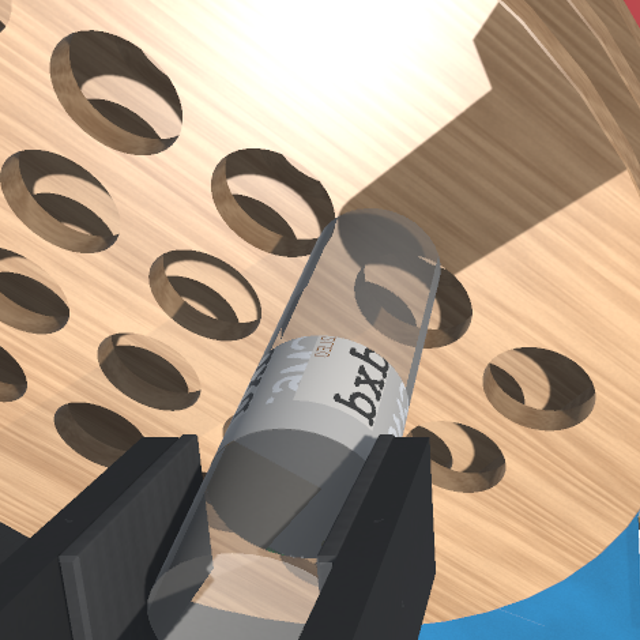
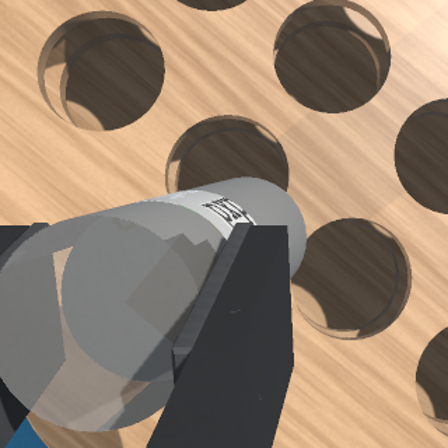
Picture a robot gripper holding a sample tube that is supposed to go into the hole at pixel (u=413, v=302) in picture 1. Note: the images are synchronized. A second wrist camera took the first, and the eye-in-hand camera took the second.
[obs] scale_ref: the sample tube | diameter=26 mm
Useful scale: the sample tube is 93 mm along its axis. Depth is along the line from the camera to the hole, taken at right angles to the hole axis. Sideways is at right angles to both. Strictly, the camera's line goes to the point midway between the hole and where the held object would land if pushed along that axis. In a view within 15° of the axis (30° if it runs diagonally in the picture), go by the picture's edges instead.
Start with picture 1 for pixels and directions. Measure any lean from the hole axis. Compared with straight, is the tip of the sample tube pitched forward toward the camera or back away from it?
The tip is pitched back away from the camera.

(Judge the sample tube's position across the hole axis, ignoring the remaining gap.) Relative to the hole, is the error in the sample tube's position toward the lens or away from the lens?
Toward the lens

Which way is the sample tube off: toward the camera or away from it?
Toward the camera, 10 mm.

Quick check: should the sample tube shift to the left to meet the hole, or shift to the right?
It should shift to the right.

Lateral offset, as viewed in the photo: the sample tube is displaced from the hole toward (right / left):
Left

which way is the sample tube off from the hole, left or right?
left

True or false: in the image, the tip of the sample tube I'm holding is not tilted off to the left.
False
